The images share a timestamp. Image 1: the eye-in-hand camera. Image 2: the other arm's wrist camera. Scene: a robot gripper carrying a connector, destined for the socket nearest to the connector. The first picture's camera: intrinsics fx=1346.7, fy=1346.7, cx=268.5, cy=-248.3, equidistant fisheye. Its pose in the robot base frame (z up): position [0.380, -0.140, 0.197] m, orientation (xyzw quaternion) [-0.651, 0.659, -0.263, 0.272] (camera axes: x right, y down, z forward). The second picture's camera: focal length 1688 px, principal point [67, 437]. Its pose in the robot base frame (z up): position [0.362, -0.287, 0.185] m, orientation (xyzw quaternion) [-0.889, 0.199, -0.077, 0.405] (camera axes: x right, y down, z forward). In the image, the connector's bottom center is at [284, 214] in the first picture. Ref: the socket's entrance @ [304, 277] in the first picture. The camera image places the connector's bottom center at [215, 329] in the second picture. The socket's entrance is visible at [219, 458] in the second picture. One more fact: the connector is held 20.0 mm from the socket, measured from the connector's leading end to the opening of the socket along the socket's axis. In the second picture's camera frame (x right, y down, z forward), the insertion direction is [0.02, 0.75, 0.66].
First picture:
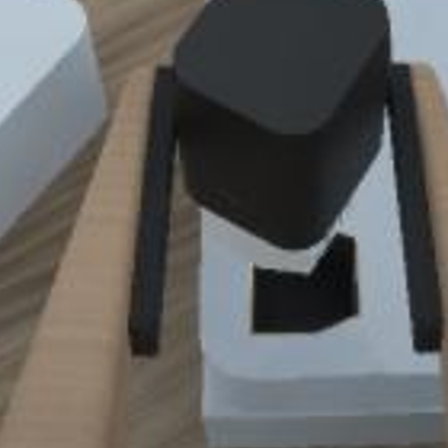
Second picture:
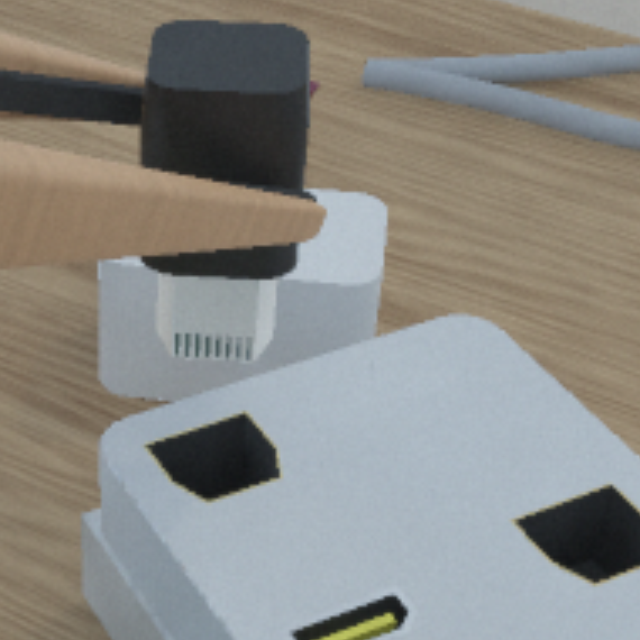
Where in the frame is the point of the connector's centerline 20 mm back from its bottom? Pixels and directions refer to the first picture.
[283, 132]

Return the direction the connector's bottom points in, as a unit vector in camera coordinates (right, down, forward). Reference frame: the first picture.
[0.02, 0.70, 0.71]

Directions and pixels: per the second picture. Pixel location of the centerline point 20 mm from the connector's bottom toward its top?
[221, 195]

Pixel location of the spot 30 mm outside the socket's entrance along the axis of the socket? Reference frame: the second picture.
[228, 275]

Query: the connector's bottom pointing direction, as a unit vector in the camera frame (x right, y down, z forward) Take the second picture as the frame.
[0.02, 0.75, 0.66]

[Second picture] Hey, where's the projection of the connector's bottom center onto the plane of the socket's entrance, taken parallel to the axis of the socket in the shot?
[210, 447]

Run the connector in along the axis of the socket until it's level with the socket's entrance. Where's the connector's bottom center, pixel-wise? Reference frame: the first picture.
[285, 278]

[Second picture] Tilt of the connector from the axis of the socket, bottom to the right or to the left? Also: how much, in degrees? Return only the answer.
0 deg

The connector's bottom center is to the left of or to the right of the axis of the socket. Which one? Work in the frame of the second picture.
Left

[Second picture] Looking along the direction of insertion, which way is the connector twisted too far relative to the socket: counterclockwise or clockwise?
clockwise

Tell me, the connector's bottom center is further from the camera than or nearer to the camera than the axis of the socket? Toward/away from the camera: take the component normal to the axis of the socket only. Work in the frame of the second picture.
Further

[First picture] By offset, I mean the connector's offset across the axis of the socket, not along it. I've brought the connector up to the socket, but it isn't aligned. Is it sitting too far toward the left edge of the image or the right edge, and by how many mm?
The left edge, 2 mm

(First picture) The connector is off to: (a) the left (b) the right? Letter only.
a
